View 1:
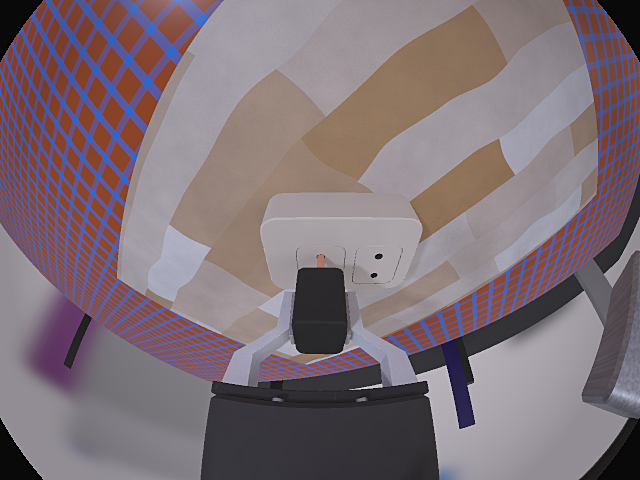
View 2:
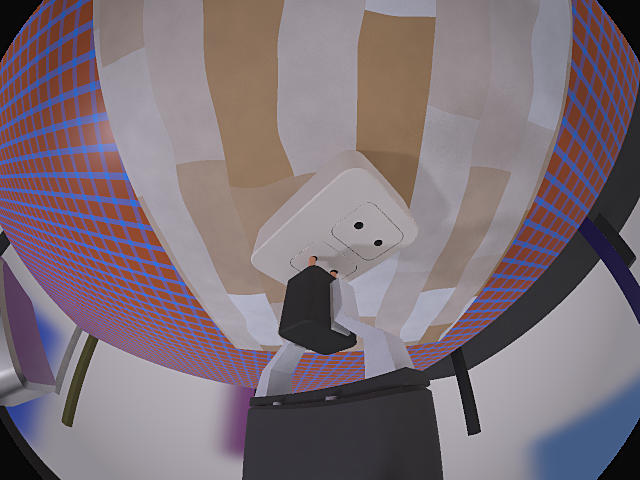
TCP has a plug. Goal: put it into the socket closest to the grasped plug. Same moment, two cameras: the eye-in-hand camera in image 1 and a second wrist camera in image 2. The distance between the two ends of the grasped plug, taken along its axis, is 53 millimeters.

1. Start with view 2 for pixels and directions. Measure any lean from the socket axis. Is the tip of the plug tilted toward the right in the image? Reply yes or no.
yes

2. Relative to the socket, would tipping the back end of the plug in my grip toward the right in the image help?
Yes

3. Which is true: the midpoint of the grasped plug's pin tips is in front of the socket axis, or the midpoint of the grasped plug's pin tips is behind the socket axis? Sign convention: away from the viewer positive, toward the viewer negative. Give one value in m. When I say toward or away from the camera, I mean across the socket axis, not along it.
-0.0006
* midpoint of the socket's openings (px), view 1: [320, 267]
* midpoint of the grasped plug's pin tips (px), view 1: [320, 267]
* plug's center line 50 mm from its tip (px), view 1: [319, 335]
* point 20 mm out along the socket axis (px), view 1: [320, 291]
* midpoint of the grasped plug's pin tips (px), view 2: [323, 266]
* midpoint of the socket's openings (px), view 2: [324, 265]
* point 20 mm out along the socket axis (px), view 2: [324, 290]
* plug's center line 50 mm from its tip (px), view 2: [318, 335]
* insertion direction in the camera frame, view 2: [0.00, -0.66, 0.75]
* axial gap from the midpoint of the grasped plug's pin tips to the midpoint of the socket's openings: 0.0008 m
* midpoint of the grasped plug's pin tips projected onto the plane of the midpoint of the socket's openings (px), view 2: [323, 265]
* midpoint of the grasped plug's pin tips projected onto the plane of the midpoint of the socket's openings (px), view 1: [320, 266]
